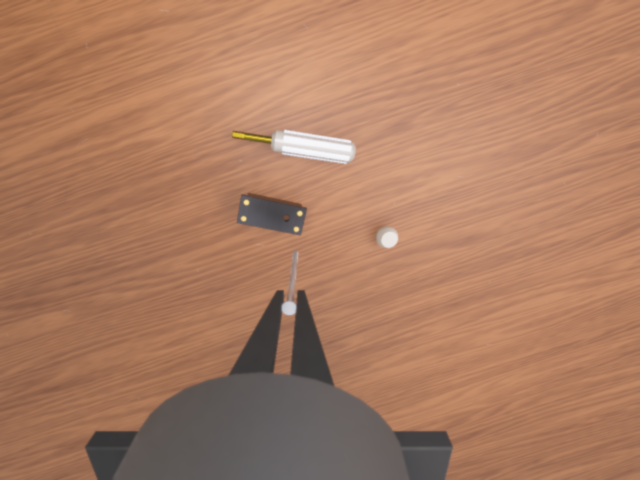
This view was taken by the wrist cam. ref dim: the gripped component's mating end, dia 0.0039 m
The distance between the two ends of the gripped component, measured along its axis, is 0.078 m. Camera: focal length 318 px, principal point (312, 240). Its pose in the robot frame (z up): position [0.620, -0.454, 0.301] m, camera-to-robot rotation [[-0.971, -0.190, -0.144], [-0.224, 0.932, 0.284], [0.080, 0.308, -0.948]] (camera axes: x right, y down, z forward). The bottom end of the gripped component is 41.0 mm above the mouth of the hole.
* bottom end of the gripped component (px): (296, 250)
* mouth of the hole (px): (286, 218)
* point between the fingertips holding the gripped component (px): (290, 293)
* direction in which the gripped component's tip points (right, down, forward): [0.00, -0.38, 0.93]
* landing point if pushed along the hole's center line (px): (294, 234)
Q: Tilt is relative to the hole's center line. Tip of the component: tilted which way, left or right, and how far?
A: 5° to the right
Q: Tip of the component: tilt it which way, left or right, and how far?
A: 5° to the left
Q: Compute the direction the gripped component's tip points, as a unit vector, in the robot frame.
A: [-0.06, -0.09, -0.99]
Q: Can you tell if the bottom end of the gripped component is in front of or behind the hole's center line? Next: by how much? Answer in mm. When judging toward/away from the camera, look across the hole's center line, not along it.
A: 15.6 mm behind
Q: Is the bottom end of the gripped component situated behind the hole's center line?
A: yes
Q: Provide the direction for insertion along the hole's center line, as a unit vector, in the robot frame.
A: [0.00, 0.00, -1.00]
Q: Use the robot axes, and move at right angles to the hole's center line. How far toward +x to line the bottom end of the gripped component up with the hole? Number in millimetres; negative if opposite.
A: 10.3
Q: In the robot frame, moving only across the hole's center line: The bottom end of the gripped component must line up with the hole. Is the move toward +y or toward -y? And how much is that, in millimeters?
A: 13.4 mm -y
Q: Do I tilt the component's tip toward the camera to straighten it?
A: No.
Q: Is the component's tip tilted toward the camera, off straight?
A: Yes.
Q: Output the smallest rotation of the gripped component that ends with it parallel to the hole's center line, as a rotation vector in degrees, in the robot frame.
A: [5, -4, 0]
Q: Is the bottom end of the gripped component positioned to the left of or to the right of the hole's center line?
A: right
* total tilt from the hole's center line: 6°
